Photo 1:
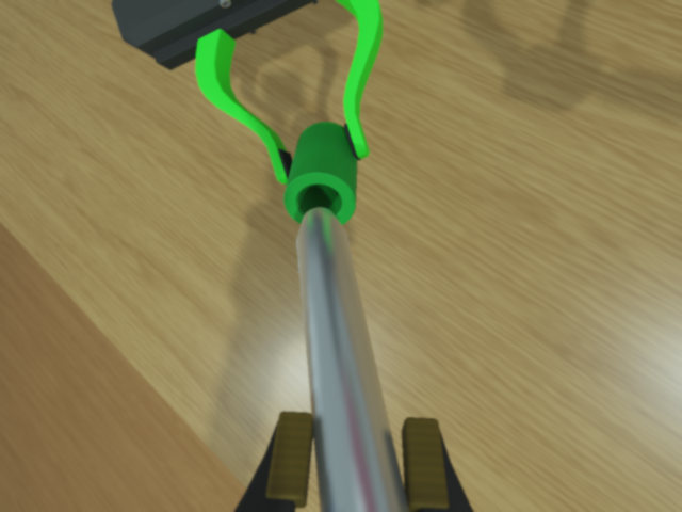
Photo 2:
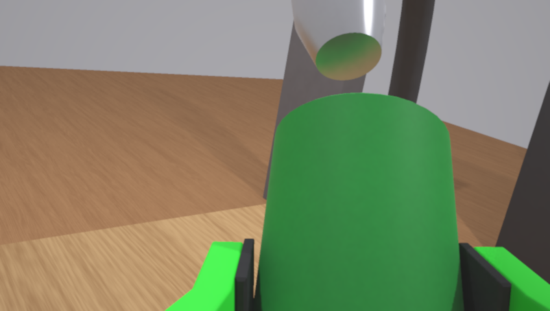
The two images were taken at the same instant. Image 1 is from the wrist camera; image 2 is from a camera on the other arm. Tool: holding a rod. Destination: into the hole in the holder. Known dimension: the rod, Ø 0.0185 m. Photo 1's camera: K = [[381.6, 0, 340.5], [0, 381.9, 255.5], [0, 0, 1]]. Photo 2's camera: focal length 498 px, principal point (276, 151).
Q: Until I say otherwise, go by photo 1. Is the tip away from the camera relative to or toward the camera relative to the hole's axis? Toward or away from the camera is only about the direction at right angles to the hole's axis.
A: Toward
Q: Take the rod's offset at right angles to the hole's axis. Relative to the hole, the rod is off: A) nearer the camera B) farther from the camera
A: A
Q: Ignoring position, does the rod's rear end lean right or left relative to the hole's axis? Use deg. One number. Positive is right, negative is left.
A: +11
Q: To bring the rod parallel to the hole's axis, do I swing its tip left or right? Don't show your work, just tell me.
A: Right
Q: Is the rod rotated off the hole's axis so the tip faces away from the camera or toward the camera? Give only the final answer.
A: Away
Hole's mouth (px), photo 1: (319, 203)
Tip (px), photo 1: (319, 220)
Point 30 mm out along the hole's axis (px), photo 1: (312, 254)
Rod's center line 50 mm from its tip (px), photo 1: (336, 331)
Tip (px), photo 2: (348, 57)
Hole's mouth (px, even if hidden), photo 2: (359, 143)
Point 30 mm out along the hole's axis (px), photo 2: (363, 21)
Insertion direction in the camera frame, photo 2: [-0.11, 0.86, -0.50]
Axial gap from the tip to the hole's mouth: 16 mm
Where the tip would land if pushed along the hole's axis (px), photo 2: (345, 129)
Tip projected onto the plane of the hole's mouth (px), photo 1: (322, 194)
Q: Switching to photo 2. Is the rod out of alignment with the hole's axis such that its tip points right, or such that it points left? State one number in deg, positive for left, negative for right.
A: -11
